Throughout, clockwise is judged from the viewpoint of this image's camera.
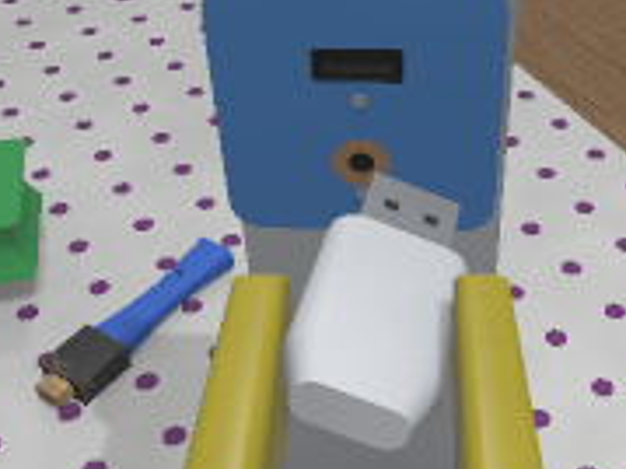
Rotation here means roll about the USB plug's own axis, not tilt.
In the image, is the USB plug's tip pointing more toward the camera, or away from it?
Away

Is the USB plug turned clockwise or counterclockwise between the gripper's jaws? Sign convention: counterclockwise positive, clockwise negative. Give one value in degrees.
-19
